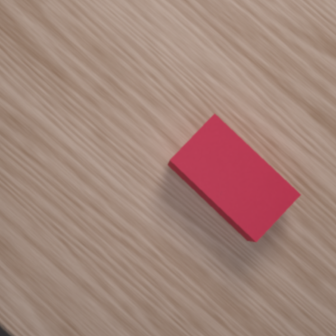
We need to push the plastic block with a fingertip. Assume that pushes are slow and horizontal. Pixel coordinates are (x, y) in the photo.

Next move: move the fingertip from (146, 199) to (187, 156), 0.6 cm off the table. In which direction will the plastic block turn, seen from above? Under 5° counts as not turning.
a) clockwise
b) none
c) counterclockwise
a
